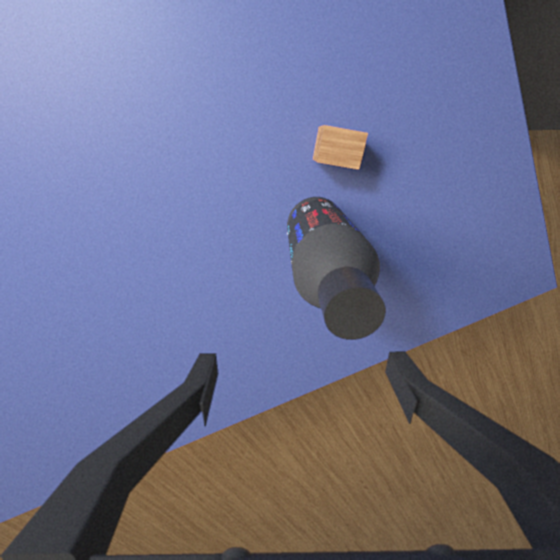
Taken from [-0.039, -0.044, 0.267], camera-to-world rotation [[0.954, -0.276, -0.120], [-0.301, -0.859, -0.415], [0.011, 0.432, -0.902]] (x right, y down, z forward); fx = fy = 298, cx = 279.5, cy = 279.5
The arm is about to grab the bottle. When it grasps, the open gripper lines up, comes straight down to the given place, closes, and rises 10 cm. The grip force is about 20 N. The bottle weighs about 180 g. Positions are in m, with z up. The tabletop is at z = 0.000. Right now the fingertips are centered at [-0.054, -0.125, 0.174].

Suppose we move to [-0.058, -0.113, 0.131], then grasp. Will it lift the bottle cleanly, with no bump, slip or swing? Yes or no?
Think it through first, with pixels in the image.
Open fingertips: [215, 291] and [347, 291]
Their height above the table: 0.131 m
Way in: a finger hits the bottle at [360, 302].
Answer: No
